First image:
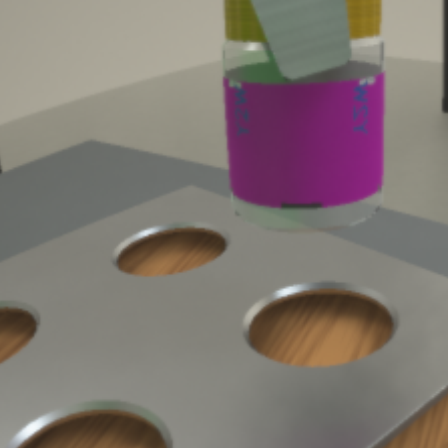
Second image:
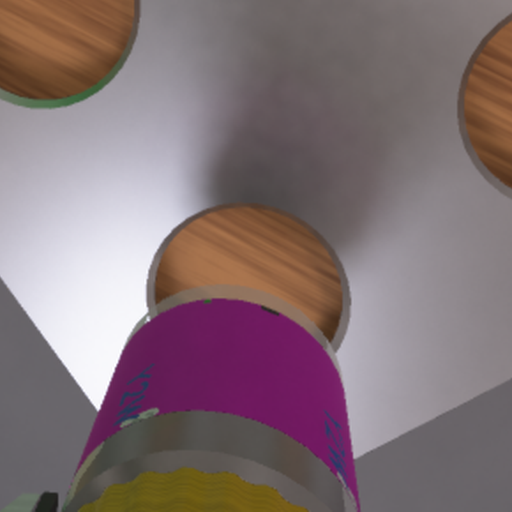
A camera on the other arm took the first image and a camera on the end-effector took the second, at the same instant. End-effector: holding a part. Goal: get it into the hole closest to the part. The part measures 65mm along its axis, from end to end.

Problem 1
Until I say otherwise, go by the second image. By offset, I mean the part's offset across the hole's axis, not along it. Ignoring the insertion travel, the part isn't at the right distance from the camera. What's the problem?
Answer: It's too close to the camera.
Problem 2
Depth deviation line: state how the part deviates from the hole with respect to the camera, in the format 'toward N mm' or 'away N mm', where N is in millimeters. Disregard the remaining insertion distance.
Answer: toward 2 mm
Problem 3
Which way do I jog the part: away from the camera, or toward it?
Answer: away
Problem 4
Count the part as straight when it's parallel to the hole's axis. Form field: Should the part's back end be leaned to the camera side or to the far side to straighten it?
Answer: The back end should be leaned 2° to the camera side.
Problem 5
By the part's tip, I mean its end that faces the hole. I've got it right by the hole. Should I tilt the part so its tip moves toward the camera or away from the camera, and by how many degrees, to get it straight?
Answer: Tip away from the camera, 2°
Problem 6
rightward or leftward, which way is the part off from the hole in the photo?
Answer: leftward
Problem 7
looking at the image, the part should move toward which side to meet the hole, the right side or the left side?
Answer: the right side
